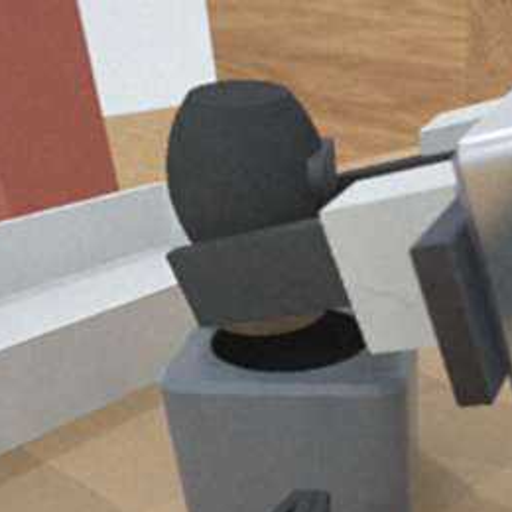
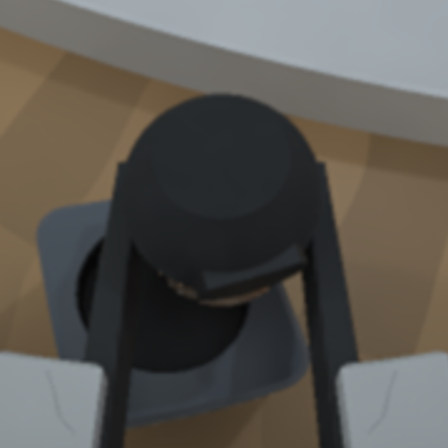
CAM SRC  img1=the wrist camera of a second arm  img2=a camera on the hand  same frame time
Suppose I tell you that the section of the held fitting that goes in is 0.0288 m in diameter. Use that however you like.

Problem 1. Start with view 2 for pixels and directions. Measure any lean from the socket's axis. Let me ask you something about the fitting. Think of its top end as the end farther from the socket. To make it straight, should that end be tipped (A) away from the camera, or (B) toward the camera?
A
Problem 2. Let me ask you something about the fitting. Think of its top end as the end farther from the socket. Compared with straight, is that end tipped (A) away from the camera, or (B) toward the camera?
B
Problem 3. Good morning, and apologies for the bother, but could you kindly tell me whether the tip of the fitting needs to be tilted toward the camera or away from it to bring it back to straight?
Toward
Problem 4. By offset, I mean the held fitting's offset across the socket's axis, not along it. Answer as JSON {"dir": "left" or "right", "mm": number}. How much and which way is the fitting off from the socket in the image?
{"dir": "right", "mm": 10}
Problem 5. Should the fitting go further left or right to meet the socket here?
left
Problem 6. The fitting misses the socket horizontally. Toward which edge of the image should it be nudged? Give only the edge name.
left
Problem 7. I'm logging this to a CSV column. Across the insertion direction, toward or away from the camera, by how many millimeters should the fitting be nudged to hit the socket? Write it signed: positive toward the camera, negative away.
13
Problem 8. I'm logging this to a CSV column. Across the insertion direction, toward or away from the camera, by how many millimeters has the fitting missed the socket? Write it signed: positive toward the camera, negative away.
-13
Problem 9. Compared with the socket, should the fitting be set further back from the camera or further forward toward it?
Further forward
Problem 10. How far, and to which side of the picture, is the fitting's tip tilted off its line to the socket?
4.4° to the right
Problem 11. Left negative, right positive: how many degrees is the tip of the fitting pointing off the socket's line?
4.4°
